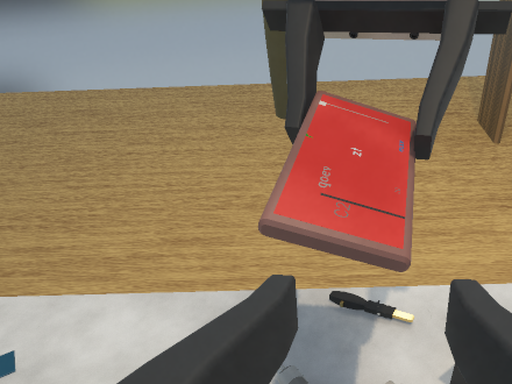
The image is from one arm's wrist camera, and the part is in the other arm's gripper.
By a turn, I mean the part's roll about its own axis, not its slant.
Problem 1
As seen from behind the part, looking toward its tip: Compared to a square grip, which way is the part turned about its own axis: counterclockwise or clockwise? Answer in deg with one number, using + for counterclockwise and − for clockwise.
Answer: +16.5
